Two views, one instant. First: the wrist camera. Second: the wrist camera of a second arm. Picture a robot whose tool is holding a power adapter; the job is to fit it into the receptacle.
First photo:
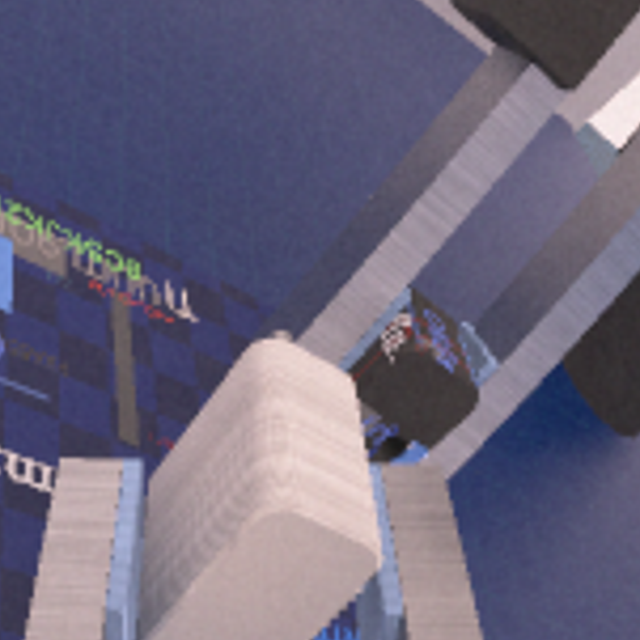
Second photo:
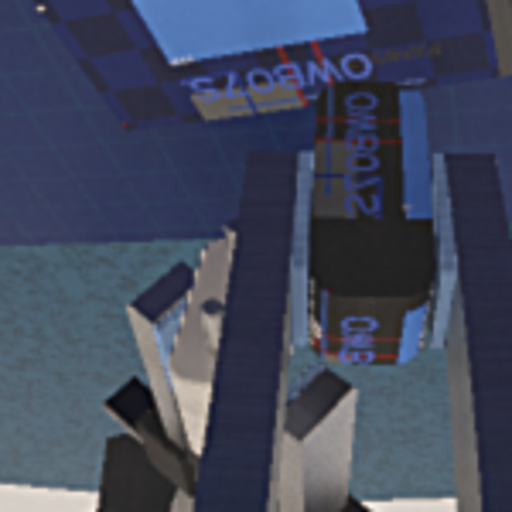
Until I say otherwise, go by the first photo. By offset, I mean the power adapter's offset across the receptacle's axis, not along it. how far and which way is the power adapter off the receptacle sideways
16.6 mm left
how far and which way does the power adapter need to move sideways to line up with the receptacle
16.6 mm right
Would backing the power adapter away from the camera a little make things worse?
No
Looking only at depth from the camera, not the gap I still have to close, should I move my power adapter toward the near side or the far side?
Toward the far side.
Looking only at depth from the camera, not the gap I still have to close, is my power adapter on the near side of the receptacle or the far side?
It's on the near side.
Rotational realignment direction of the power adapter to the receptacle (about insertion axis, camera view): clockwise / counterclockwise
clockwise
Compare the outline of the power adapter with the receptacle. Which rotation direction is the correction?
Clockwise
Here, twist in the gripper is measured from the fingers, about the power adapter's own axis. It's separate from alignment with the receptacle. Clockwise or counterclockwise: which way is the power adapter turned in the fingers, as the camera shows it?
clockwise
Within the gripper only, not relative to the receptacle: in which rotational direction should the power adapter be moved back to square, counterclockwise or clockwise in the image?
Counterclockwise
